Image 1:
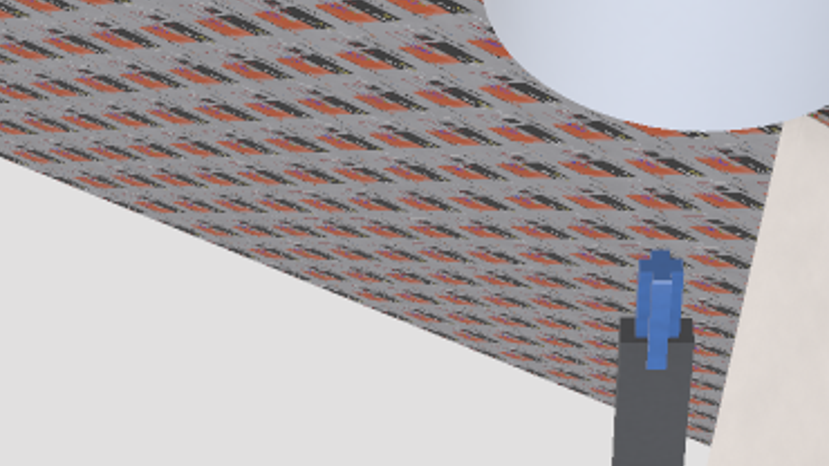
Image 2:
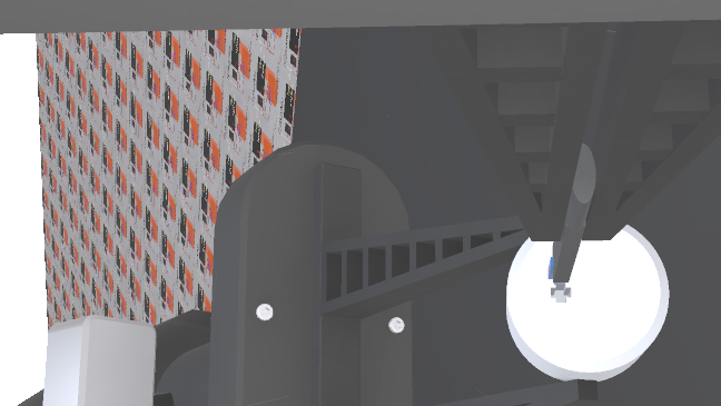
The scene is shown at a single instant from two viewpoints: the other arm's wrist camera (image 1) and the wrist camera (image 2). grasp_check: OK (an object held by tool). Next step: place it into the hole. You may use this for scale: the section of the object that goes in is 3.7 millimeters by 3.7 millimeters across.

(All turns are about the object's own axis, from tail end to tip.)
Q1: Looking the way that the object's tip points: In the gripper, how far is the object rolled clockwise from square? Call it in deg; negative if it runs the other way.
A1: 0.0
